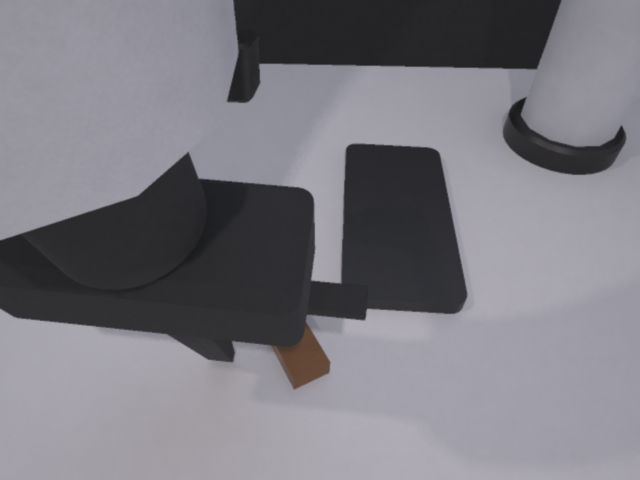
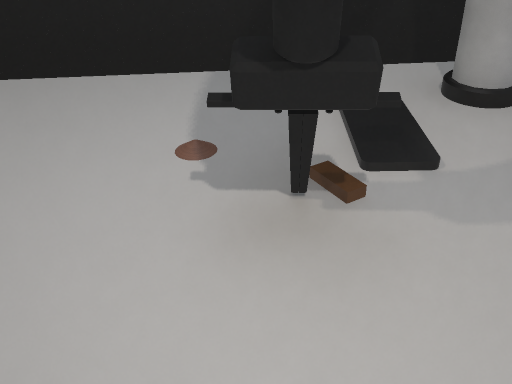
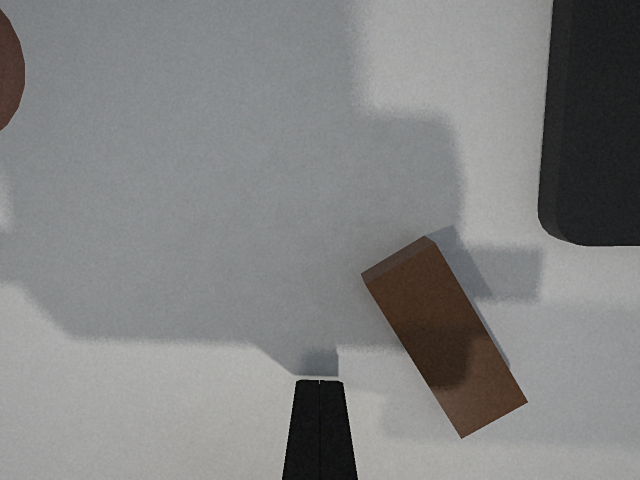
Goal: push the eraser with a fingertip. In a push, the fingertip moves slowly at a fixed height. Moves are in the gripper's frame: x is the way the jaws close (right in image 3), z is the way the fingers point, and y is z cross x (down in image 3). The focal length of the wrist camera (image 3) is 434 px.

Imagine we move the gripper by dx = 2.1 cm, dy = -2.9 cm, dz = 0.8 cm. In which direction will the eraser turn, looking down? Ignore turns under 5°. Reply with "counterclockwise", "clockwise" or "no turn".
clockwise

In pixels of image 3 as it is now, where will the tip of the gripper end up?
[403, 284]

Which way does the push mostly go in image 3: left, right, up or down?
up

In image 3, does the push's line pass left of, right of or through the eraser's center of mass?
Left of it
